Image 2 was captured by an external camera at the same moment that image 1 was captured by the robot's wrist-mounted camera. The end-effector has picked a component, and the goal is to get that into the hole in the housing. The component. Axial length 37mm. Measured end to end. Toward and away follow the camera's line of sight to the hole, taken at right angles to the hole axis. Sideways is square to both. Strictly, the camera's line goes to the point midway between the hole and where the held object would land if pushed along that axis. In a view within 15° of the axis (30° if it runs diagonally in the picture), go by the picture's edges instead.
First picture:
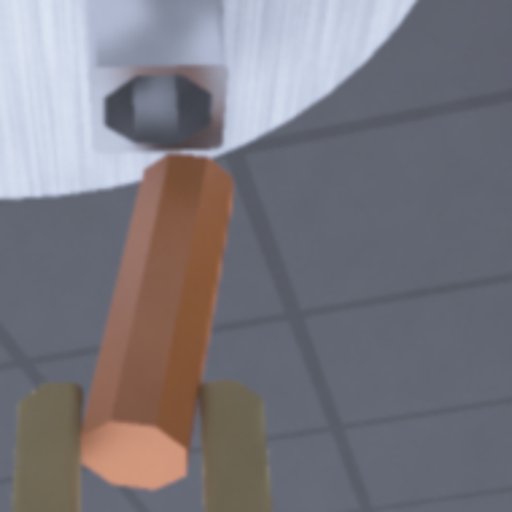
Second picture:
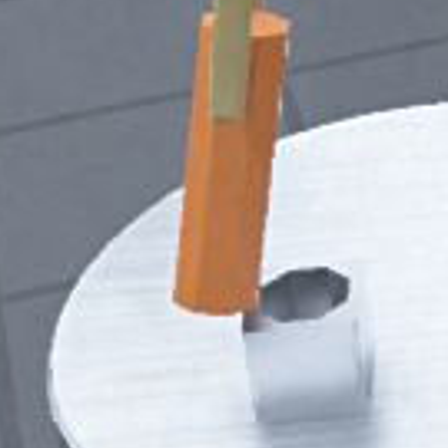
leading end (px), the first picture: [188, 187]
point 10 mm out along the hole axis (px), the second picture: [293, 230]
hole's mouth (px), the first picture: [158, 110]
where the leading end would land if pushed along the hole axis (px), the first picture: [186, 166]
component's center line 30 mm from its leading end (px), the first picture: [145, 397]
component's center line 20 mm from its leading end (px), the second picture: [232, 151]
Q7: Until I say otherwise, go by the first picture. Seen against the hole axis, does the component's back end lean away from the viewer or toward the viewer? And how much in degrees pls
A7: toward, 13 deg
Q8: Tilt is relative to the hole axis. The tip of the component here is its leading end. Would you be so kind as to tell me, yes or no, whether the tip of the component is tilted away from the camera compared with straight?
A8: Yes
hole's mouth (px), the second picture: [303, 294]
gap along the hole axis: 0.0029 m
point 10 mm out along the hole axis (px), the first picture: [163, 189]
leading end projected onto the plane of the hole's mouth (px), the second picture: [219, 317]
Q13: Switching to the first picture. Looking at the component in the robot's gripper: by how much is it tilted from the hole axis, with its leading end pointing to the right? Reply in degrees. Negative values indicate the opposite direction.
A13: 11
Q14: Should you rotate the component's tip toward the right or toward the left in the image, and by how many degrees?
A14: Toward the left, 11°
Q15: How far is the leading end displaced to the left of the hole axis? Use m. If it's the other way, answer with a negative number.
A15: -0.0027
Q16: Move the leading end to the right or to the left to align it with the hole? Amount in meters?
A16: left, 0.0027 m
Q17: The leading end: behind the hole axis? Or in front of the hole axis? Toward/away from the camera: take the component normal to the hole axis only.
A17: behind
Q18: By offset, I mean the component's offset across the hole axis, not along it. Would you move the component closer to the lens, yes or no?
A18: Yes
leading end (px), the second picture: [216, 298]
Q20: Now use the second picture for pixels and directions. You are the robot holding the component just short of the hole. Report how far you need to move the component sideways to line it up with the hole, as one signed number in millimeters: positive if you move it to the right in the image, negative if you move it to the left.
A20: +10.4 mm
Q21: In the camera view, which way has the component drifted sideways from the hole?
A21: To the left
